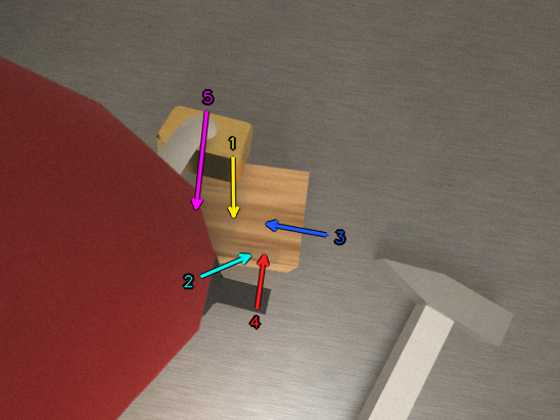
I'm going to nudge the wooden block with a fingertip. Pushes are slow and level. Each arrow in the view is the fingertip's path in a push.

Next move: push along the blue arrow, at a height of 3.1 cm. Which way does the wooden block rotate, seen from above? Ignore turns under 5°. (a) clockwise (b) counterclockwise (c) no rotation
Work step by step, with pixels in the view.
The push goes from (325, 234) to (267, 224).
In the view, it goes mostly left.
The center of mass is at (248, 221).
The push's line passes through the center of mass.
Pushing left, through the center of mass, slides it with almost no turn.
Answer: c
